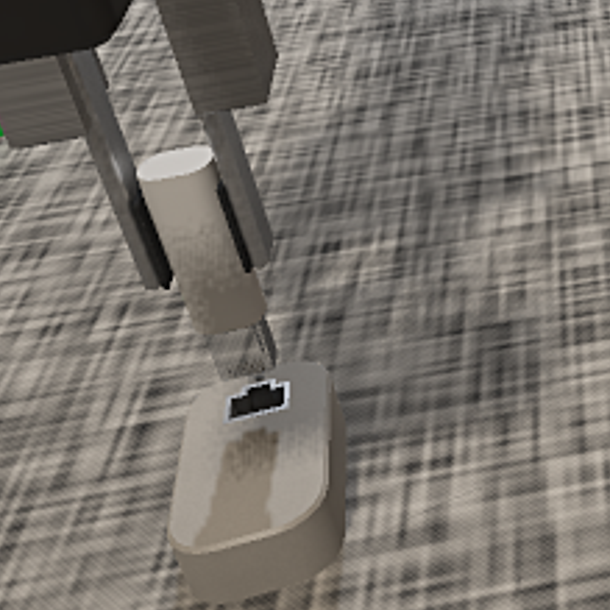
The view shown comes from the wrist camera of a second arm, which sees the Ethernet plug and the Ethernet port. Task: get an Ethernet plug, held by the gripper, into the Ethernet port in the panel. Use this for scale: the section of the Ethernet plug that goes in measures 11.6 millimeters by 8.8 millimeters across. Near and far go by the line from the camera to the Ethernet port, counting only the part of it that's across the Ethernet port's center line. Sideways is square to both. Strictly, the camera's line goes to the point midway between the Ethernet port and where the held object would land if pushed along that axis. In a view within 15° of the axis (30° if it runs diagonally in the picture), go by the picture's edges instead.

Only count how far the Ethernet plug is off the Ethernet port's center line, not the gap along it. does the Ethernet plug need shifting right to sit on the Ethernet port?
no
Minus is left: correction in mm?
-1 mm
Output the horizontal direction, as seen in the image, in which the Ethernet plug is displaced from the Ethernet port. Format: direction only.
right
